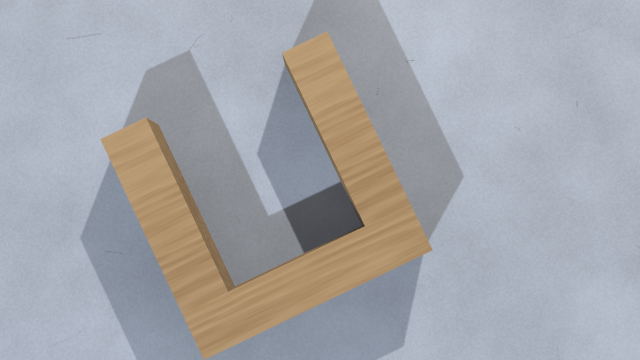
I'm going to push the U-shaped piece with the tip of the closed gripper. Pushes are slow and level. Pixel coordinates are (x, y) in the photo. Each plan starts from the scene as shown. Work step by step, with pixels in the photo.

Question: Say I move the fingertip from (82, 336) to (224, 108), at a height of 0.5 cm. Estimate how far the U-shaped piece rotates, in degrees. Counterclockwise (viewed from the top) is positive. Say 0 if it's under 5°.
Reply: Center of mass: (277, 215)
Looking along the push, its line passes 3.3 cm left of the center of mass.
Pushing on the left turns it clockwise.
Answer: -40

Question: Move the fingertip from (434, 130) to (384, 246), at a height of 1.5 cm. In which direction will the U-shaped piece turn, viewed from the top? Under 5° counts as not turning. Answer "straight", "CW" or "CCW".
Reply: Center of mass: (277, 215)
Looking along the push, its line passes 3.4 cm left of the center of mass.
Pushing on the left turns it clockwise.
Answer: CW
